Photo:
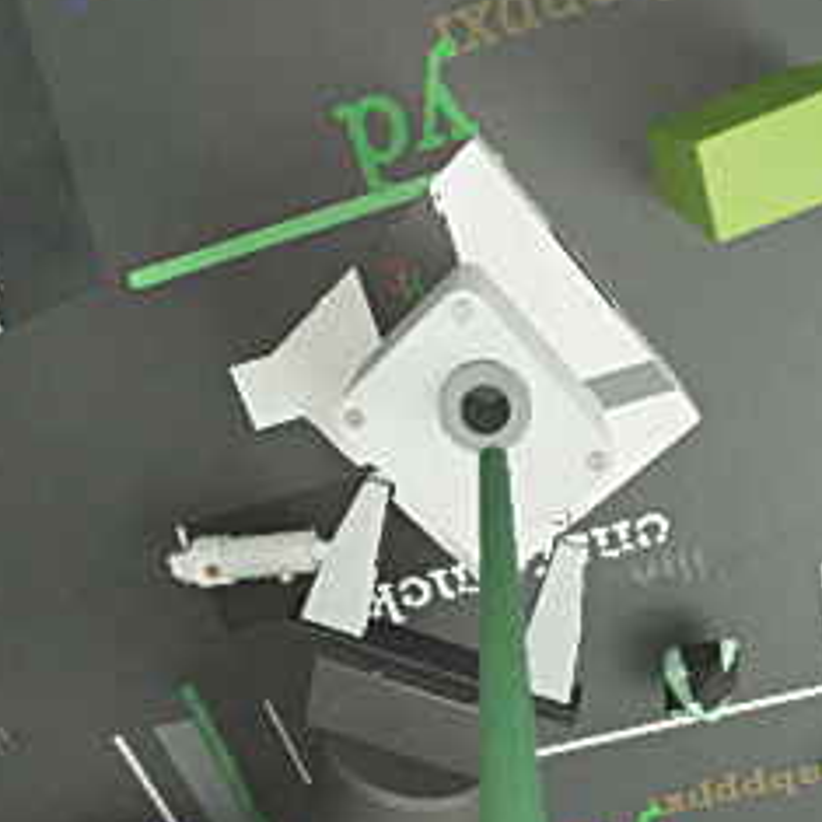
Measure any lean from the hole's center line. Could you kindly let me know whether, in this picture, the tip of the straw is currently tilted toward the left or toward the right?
The tip is tilted toward the left.

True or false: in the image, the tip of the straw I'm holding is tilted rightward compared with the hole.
False

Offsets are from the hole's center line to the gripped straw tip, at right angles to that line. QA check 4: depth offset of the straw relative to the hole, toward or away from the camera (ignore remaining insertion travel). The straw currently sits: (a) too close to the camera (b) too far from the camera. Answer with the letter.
b

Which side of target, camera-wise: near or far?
Far.

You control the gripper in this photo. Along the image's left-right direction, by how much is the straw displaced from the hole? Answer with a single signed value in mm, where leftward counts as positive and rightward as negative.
-2.8 mm

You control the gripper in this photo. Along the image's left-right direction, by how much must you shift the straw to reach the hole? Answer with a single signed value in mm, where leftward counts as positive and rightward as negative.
+2.8 mm
